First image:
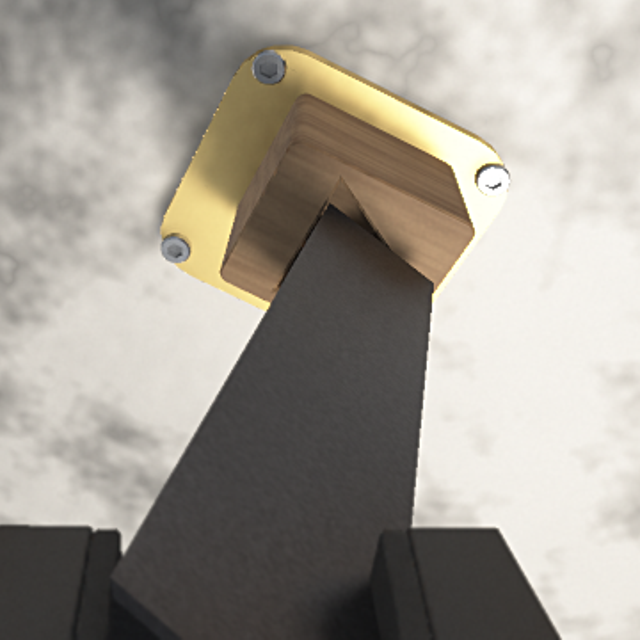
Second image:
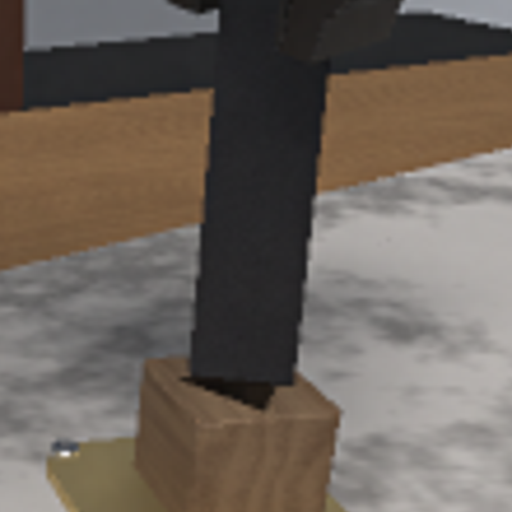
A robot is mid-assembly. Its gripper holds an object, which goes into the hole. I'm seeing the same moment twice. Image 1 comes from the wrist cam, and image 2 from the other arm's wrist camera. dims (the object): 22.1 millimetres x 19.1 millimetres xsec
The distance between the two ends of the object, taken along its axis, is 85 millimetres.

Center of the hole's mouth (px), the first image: (343, 254)
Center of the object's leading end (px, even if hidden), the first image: (359, 267)
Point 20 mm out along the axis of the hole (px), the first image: (344, 321)
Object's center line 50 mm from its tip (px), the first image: (300, 435)
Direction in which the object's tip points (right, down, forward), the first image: [0.28, -0.22, 0.93]
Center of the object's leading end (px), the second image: (247, 378)
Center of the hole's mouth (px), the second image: (238, 384)
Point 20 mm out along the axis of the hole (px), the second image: (250, 294)
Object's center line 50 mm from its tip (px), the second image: (272, 130)
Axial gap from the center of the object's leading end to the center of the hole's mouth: 2.6 mm
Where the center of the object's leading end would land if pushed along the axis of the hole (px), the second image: (245, 389)
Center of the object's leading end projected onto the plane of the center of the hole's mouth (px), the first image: (358, 260)
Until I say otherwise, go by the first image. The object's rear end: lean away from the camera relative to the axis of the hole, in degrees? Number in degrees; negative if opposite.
-10
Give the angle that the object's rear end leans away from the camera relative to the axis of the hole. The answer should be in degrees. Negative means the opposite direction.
-10
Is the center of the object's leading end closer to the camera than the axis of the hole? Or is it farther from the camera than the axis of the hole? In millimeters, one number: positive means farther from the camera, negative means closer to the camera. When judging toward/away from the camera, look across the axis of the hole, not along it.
1.1
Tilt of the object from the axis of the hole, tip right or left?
Right
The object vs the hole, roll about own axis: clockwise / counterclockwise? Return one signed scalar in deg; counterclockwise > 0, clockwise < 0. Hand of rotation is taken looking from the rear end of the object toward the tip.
22
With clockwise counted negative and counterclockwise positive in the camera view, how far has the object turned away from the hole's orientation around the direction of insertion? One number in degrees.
+22°
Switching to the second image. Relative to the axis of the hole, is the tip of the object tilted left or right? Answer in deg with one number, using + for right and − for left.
2
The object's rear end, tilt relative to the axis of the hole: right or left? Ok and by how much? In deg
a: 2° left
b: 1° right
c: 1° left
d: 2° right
a
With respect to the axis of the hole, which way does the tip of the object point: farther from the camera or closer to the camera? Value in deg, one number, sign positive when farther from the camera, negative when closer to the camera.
-13
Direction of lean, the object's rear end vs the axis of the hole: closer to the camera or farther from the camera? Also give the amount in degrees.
Farther, 13°
